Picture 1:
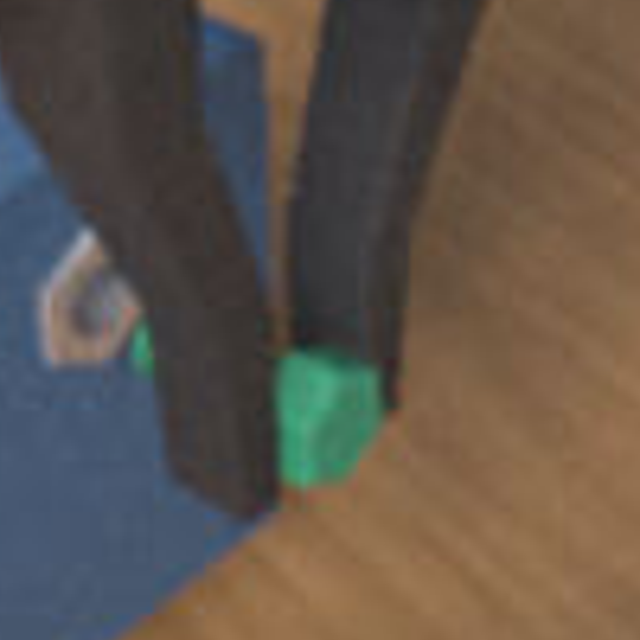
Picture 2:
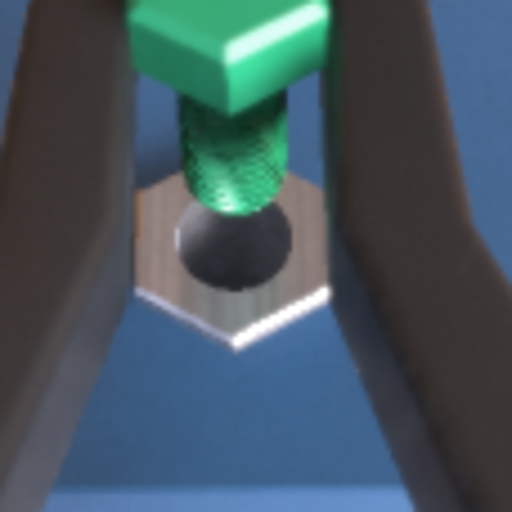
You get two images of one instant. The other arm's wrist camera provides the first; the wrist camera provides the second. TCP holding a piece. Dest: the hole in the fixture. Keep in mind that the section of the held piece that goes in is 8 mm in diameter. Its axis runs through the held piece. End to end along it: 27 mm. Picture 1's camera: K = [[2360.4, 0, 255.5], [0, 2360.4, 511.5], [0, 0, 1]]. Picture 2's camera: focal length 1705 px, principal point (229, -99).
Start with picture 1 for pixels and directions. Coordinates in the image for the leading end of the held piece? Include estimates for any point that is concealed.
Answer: (156, 339)
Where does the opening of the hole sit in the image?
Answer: (101, 300)
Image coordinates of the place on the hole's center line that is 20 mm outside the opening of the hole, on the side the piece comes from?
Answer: (236, 375)
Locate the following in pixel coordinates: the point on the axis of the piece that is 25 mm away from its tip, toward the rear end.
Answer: (334, 425)
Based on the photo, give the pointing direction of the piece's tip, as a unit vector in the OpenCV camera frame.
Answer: [-0.75, -0.39, 0.53]
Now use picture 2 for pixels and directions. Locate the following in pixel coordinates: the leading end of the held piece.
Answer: (234, 169)
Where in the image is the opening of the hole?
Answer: (233, 238)
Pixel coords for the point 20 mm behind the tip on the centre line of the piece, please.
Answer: (229, 20)
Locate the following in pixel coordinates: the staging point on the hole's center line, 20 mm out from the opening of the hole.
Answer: (234, 93)
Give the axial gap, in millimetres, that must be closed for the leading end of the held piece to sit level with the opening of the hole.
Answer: 8.3 mm
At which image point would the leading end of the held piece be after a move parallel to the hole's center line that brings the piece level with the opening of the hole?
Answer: (234, 225)
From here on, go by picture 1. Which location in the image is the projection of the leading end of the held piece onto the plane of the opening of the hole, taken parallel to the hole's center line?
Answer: (102, 308)
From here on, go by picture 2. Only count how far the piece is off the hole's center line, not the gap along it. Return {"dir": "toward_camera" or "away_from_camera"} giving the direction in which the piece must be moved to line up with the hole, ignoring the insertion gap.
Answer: {"dir": "toward_camera"}
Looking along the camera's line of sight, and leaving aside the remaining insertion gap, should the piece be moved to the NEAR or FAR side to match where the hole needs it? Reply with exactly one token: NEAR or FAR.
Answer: NEAR
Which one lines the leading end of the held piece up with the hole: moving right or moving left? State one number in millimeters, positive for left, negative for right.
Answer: 0.0
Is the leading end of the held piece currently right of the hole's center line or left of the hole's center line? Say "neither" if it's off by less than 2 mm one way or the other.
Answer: neither
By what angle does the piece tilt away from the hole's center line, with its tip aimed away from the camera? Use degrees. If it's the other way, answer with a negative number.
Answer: 3
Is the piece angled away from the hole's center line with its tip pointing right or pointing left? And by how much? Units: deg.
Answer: right, 1°
